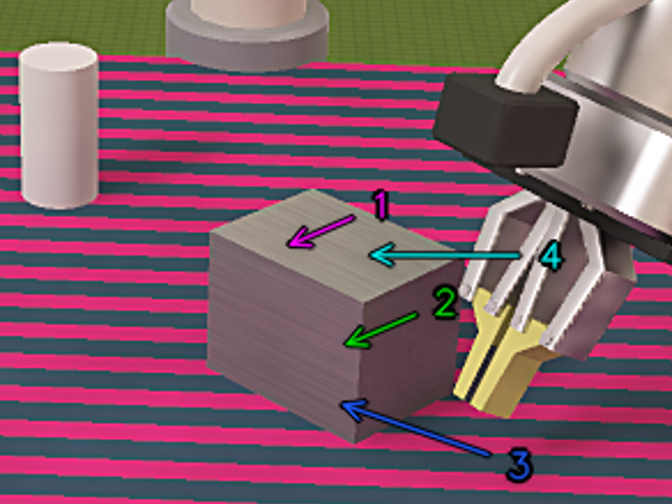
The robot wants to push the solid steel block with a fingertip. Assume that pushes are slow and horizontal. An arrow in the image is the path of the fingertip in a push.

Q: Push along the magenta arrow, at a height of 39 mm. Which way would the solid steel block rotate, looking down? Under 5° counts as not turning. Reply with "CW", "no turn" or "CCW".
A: CCW
